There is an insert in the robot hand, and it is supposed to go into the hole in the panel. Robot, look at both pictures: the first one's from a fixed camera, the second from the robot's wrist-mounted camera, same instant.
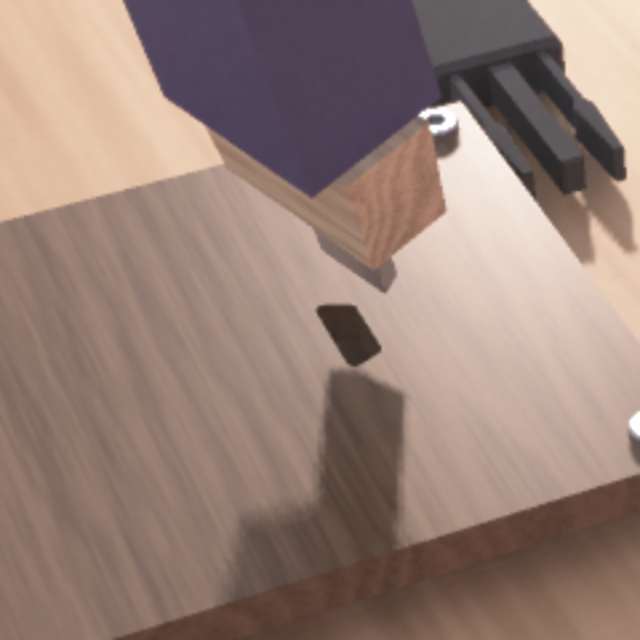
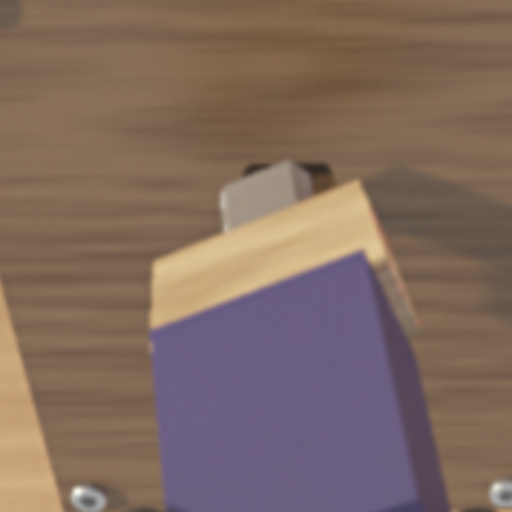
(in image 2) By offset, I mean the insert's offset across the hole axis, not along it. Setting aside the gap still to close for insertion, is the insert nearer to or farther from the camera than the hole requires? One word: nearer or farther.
nearer

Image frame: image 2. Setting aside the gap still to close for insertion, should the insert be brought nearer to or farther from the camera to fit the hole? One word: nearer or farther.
farther

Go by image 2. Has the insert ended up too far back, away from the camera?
No

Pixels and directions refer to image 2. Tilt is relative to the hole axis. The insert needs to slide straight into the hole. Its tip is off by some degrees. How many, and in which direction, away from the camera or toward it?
9 degrees, toward the camera.

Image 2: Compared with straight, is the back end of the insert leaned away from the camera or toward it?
Away from the camera

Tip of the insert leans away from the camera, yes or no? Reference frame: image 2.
No

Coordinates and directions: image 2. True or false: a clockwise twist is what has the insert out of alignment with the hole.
False

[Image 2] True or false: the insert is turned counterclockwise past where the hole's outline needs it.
True

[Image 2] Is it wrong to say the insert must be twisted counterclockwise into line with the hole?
Yes

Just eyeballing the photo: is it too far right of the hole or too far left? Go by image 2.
It's too far left.

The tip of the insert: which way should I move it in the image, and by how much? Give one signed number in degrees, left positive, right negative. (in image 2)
-9°

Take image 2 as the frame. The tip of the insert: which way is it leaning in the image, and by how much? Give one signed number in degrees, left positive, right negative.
9°
